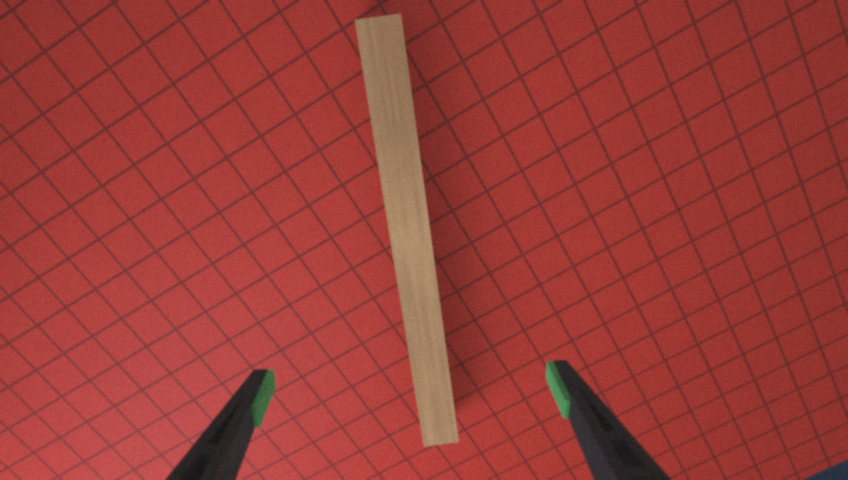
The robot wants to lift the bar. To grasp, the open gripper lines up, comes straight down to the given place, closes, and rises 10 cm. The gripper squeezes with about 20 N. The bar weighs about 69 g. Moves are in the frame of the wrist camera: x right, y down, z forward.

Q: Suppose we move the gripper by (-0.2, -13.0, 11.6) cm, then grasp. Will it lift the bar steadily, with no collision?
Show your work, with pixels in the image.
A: Open fingertips: (340, 25) and (483, 23)
Their height above the table: 1.1 cm
Way in: clear.
The fingers overlap it by 1.4 cm from their tips.
Width at the pads: 1.9 cm
Once gripped, the pads press on it head-on.
Weight: about 69 g
Center of mass: (413, 251), 11.1 cm horizontally from the middle of where it's gripped
The pads can hold that.
Answer: Yes.
